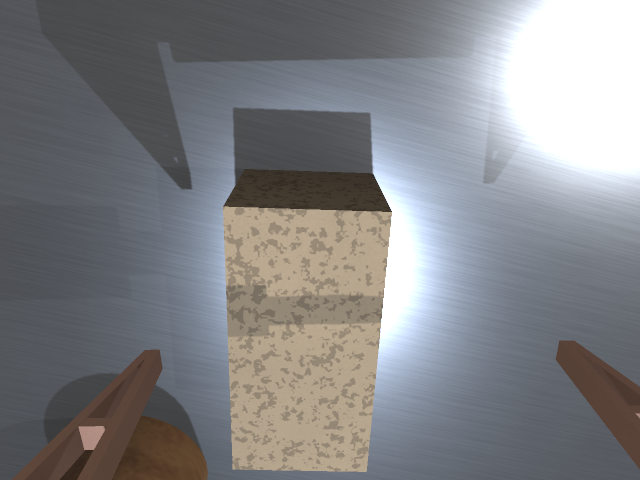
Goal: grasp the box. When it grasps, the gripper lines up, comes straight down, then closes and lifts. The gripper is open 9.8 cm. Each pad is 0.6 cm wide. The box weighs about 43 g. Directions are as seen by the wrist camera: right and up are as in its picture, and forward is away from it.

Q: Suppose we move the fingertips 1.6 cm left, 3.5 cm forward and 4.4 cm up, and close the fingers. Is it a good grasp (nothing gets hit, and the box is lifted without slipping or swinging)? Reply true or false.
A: true

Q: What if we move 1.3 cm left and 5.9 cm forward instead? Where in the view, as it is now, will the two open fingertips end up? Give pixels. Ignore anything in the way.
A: [179, 319] and [443, 313]

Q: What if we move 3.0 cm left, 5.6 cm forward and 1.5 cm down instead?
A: [129, 361] and [397, 354]

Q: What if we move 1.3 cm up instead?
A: [161, 307] and [557, 298]

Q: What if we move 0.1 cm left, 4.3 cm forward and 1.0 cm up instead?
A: [201, 297] and [491, 291]
